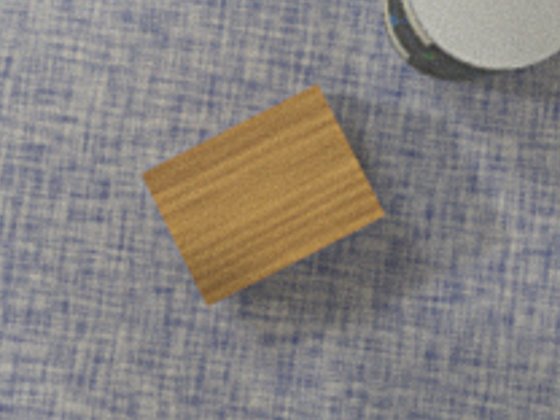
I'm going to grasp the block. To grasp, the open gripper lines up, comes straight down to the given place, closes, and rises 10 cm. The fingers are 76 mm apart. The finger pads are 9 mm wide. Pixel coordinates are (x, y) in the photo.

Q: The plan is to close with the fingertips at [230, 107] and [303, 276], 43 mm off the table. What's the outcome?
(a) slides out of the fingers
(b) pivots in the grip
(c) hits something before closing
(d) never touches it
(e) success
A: e
